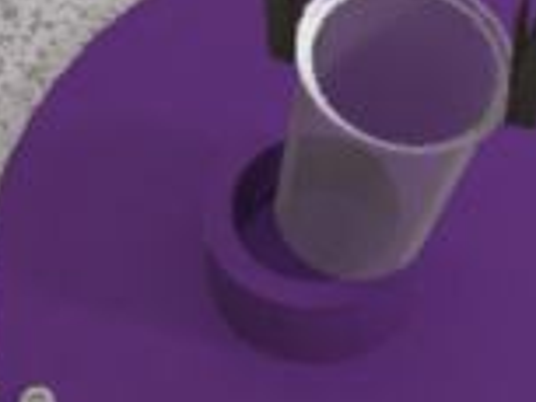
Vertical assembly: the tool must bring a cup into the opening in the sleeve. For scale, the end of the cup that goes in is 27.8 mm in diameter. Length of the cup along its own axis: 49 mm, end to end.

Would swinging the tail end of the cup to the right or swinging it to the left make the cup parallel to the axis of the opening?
Left

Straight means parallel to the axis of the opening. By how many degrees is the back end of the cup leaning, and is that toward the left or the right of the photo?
10.8°, toward the right.

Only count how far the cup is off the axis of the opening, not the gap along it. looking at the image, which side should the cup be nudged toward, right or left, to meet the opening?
left

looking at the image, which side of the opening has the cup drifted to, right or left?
right

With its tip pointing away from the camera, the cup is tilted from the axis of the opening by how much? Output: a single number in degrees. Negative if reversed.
-1.0

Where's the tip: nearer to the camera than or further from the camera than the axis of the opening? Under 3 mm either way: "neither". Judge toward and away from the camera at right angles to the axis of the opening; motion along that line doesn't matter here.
Nearer

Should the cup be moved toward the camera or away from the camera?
away from the camera
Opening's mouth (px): (315, 207)
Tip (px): (351, 212)
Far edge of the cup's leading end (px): (349, 147)
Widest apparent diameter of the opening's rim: 169 px
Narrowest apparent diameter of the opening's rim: 146 px
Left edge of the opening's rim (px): (230, 208)
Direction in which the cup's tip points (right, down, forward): [-0.17, 0.43, 0.88]
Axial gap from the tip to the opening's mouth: 6 mm
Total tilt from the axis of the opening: 10.8°
